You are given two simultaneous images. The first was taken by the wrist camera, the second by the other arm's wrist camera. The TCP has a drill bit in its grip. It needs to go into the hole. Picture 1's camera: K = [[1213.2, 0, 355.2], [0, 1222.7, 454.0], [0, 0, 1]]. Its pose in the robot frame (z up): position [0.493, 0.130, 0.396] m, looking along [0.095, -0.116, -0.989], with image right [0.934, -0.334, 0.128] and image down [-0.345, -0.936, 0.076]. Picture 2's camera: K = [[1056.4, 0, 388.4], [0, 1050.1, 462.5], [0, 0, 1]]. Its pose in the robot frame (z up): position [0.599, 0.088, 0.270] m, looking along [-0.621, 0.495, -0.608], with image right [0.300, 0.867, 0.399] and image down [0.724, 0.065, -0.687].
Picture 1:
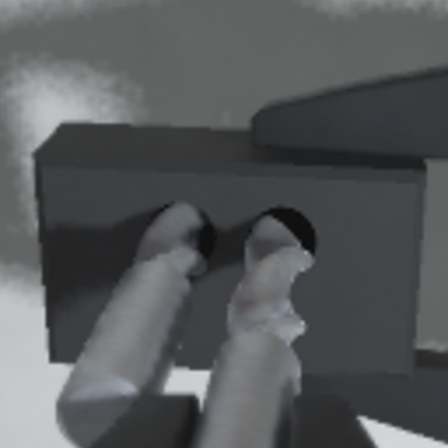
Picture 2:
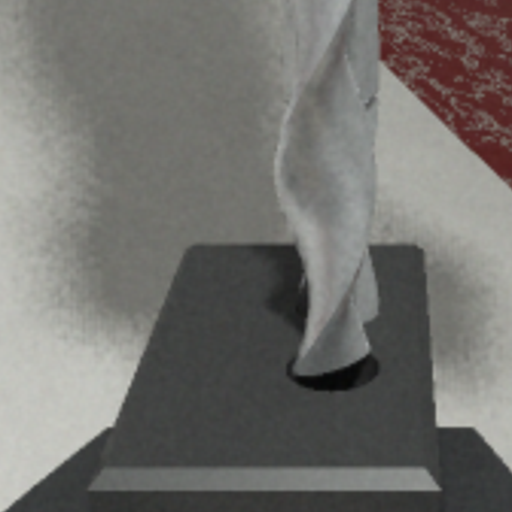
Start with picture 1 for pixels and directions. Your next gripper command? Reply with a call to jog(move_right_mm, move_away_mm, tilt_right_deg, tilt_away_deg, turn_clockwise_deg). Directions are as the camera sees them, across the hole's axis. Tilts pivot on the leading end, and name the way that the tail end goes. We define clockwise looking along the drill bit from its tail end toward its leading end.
jog(0.0, -0.1, 0, 0, 0)
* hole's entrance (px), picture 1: [282, 240]
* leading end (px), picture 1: [281, 243]
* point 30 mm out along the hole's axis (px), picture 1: [268, 309]
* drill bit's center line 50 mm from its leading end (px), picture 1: [256, 372]
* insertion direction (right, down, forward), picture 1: [0.01, -0.47, 0.88]
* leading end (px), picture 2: [331, 359]
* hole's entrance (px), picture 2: [333, 367]
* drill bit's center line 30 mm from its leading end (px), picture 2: [322, 96]
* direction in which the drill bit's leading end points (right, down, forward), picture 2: [0.00, 0.83, 0.56]
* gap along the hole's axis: 1.2 mm
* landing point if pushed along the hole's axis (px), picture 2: [332, 368]
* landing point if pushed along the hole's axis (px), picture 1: [282, 241]
